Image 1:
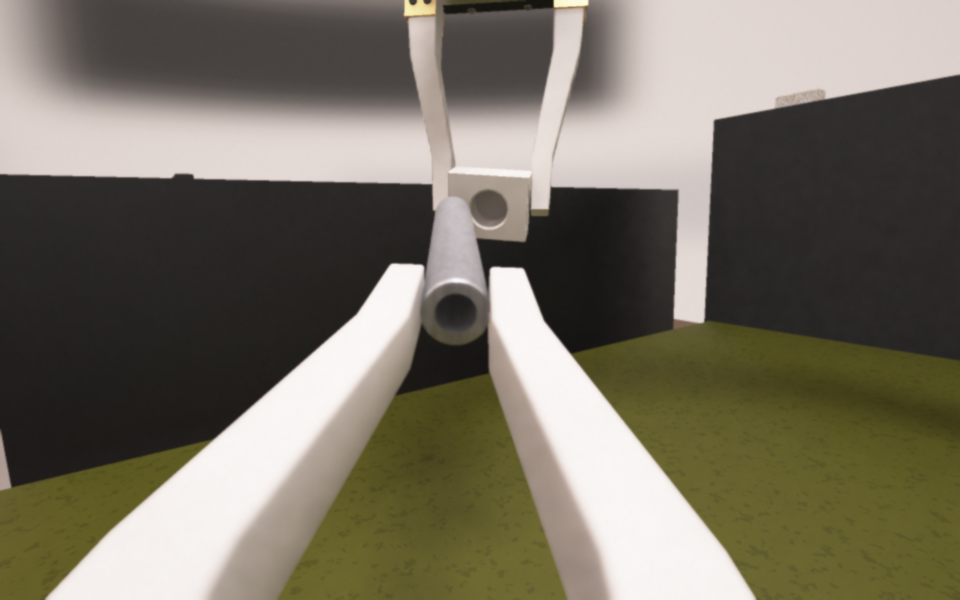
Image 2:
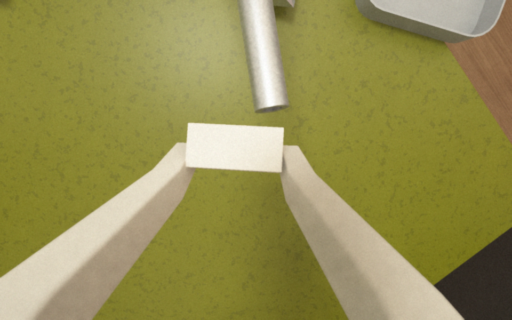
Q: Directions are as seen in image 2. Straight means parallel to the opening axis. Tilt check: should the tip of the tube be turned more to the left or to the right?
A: left
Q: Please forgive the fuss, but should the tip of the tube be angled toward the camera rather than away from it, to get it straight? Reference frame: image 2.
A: Yes
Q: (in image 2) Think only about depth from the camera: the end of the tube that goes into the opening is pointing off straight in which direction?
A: Away from the camera
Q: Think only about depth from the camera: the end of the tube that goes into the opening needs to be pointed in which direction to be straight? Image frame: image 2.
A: Toward the camera
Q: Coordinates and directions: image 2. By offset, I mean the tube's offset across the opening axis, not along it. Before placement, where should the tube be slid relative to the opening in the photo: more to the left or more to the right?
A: It should be slid more to the left.
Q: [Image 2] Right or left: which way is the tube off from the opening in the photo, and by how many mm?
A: Right, 16 mm
